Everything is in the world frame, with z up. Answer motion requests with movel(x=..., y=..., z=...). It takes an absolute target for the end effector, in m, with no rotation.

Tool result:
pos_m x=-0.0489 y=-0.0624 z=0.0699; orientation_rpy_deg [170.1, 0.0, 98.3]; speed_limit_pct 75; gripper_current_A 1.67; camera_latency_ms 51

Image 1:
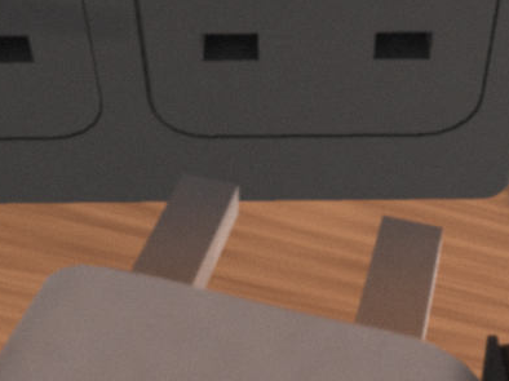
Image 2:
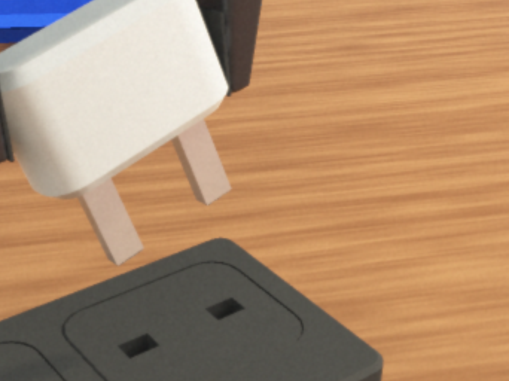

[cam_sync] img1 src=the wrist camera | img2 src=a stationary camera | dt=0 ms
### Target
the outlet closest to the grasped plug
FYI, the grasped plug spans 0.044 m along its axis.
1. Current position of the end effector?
x=-0.0489 y=-0.0624 z=0.0699
